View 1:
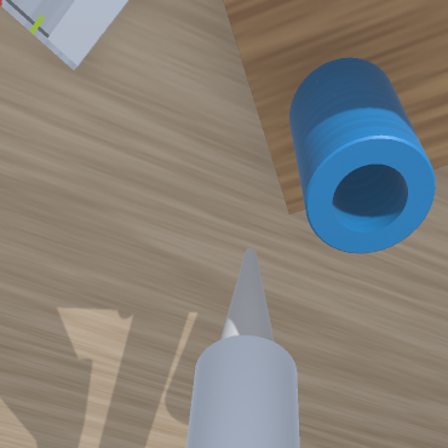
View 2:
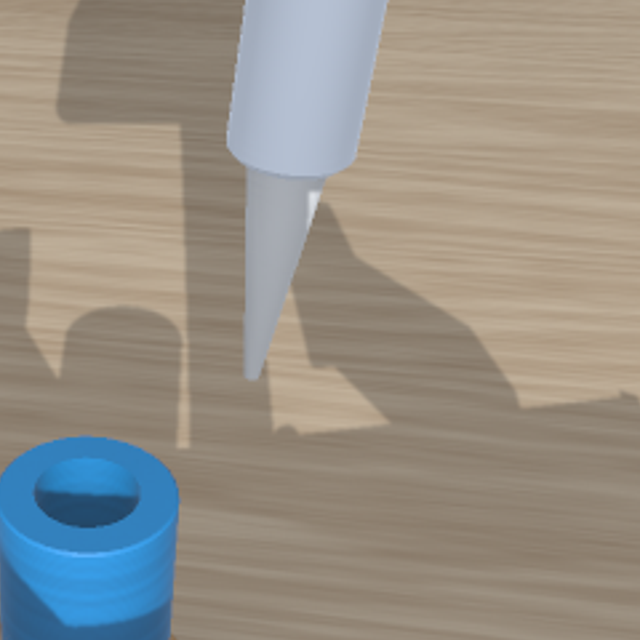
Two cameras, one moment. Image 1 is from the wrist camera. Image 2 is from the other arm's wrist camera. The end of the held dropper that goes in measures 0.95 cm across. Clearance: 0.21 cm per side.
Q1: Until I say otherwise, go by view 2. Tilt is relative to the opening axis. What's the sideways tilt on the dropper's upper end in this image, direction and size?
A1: Right, 3°

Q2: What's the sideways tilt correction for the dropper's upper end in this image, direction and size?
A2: Left, 3°

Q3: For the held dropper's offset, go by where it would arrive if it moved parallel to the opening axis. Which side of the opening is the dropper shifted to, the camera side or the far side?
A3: The far side, 10.4 mm.

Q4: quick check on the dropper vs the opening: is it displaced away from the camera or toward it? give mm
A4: away from the camera, 10.4 mm

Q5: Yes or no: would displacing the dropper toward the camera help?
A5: Yes

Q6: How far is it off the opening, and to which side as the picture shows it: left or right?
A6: 19.8 mm to the right
